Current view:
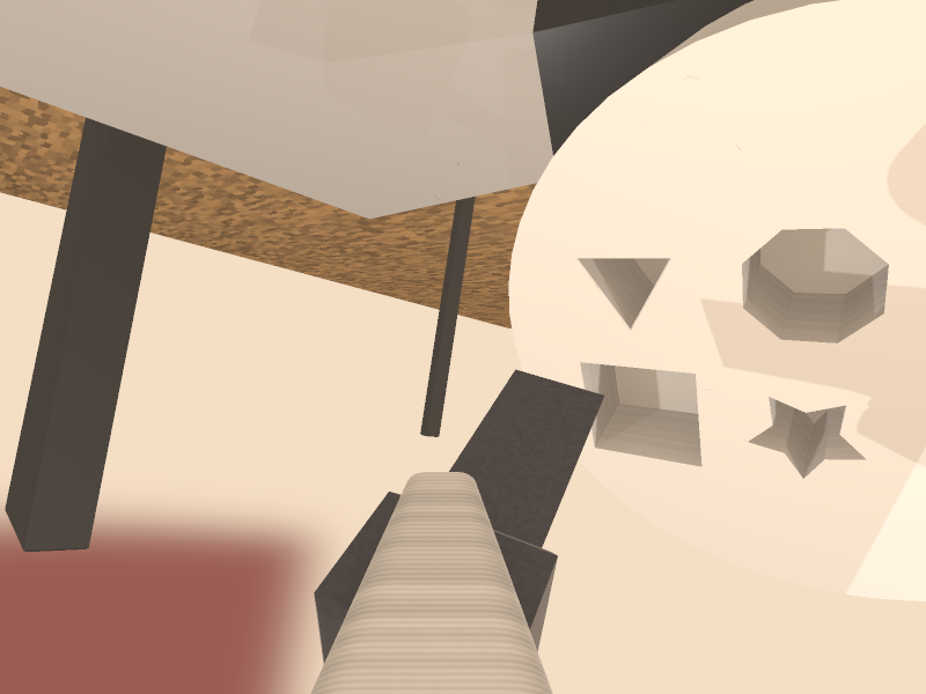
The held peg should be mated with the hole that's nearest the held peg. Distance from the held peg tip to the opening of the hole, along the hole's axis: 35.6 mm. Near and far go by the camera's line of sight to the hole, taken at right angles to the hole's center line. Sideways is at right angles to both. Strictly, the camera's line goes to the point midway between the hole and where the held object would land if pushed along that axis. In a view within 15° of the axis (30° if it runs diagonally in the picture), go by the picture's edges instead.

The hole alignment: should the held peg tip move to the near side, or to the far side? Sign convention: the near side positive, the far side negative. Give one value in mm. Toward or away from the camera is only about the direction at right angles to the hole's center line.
4
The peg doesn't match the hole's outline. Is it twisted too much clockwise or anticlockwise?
clockwise
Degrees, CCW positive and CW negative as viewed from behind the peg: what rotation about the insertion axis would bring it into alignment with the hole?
16.6°
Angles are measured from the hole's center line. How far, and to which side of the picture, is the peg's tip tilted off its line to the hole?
4.3° to the left
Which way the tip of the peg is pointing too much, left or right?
It points too much to the left.
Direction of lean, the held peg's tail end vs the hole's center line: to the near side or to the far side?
near side
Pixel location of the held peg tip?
[555, 403]
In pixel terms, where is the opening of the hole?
[624, 283]
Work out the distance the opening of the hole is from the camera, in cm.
13.3 cm
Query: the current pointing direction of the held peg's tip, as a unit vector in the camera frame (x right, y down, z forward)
[0.40, -0.49, 0.77]
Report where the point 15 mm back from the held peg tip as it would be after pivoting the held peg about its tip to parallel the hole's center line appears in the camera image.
[516, 459]
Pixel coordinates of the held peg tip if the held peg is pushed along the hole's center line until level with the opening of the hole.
[622, 304]
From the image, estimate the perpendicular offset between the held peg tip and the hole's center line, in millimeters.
5 mm
